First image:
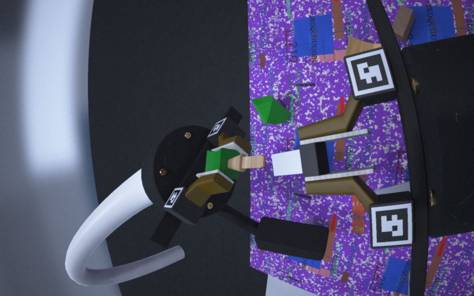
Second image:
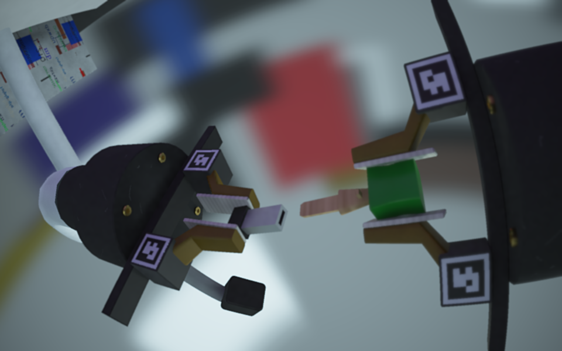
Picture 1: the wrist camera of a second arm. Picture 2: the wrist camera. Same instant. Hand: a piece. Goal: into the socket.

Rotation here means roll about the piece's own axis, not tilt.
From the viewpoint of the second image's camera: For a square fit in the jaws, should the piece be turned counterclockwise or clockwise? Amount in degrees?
29° counterclockwise

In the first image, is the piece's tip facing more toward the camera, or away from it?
toward

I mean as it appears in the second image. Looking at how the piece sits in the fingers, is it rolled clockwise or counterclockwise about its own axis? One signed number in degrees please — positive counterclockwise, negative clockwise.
-29
